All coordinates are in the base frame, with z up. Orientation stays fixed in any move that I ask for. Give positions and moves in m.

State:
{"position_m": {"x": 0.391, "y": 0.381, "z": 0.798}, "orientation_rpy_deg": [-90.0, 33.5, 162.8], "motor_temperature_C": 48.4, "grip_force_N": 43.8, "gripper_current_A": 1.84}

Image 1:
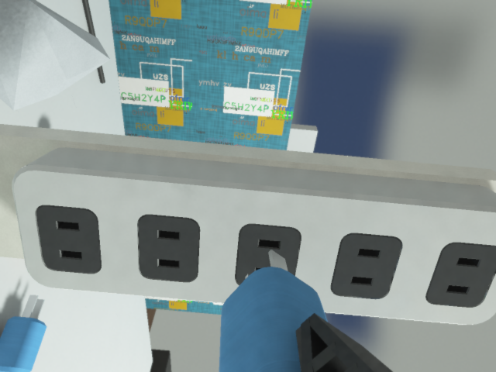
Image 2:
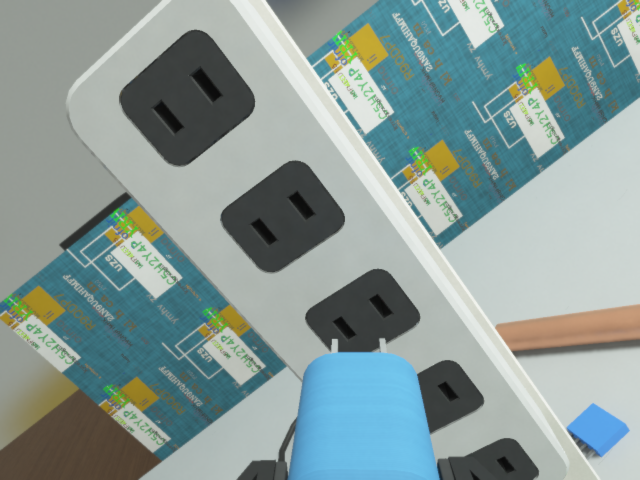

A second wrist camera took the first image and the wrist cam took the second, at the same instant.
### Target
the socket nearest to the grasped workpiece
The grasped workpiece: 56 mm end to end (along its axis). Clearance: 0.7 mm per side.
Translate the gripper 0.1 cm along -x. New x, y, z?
{"x": 0.390, "y": 0.381, "z": 0.798}
